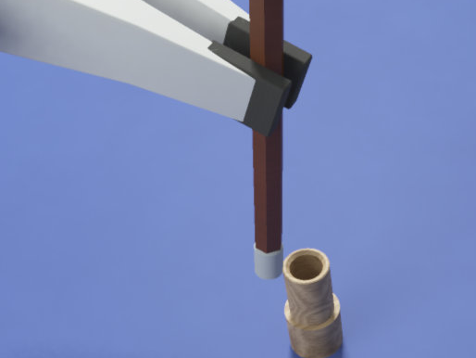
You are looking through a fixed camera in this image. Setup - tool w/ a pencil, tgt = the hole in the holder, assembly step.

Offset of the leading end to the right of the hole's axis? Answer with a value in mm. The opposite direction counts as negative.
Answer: -13
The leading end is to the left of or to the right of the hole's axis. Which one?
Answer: Left
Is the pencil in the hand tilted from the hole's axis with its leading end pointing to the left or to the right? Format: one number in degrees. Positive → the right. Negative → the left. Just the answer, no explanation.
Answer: -7.5
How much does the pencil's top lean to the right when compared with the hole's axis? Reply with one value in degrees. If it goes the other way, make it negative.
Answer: +7.5
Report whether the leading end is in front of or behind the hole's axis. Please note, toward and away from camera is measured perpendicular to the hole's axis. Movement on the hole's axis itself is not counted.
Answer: In front
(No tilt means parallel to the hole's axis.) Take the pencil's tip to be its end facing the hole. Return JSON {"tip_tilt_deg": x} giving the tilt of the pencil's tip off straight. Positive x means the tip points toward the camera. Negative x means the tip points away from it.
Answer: {"tip_tilt_deg": 3.2}
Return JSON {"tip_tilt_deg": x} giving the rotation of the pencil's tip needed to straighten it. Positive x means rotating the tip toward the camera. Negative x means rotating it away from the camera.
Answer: {"tip_tilt_deg": -3.2}
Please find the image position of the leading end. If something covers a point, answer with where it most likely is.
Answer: [268, 271]
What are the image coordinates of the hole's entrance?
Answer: [305, 265]
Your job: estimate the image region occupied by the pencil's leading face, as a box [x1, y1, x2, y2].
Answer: [257, 263, 280, 279]
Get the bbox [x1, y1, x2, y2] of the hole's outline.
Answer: [288, 252, 322, 278]
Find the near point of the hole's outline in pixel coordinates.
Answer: [308, 277]
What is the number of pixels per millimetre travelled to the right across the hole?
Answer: 2.8
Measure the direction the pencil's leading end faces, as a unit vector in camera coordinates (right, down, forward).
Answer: [-0.05, 0.69, 0.72]
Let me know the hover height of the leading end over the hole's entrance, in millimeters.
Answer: 5 mm
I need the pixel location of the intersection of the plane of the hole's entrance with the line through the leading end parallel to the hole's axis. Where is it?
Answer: [270, 280]
